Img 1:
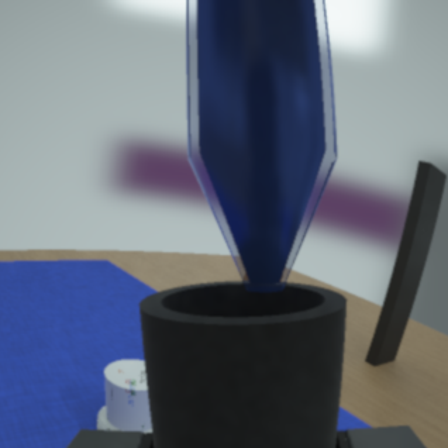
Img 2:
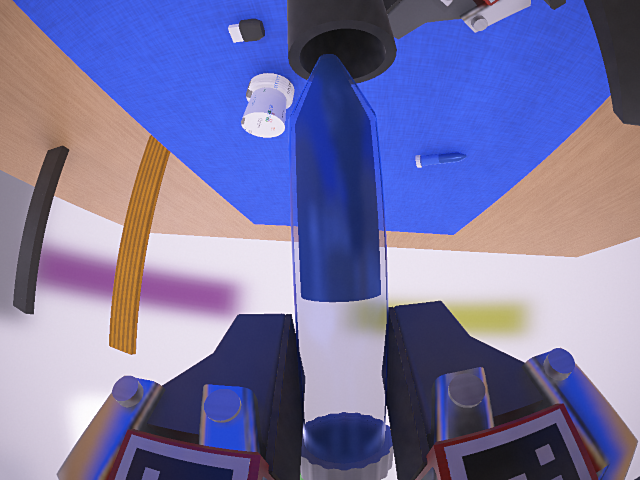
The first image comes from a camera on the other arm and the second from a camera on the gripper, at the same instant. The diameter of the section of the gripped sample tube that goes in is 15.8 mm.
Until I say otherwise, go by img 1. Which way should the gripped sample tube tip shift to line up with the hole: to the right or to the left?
Left

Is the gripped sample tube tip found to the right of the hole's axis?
Yes

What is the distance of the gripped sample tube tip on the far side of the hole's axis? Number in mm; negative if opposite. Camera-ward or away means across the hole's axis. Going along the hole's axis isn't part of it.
1.8

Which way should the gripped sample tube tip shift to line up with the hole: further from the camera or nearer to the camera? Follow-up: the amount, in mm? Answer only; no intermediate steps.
Nearer, 1.8 mm

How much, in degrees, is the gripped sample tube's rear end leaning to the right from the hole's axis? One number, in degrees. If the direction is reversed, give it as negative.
1

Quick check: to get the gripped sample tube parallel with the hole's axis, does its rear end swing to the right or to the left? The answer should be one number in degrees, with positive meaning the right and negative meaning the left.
-1

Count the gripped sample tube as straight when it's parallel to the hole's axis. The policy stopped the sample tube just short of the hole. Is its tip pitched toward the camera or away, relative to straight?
Its tip is pitched toward the camera.

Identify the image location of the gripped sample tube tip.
(264, 289)

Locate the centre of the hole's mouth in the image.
(242, 297)

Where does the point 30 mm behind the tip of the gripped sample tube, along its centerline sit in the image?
(257, 29)

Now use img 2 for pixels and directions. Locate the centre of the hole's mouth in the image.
(343, 57)

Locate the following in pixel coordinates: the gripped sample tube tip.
(328, 59)

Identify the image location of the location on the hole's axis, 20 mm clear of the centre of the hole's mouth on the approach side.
(354, 146)

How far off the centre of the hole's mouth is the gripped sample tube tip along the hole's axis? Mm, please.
0.5 mm

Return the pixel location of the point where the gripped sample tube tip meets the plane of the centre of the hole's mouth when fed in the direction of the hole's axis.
(328, 58)

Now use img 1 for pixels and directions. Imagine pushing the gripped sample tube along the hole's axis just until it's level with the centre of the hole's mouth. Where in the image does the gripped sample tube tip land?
(264, 293)

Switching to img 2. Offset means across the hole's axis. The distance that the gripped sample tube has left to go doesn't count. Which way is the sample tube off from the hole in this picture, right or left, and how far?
Left, 2.9 mm

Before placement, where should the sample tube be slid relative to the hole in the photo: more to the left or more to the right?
It should be slid more to the right.
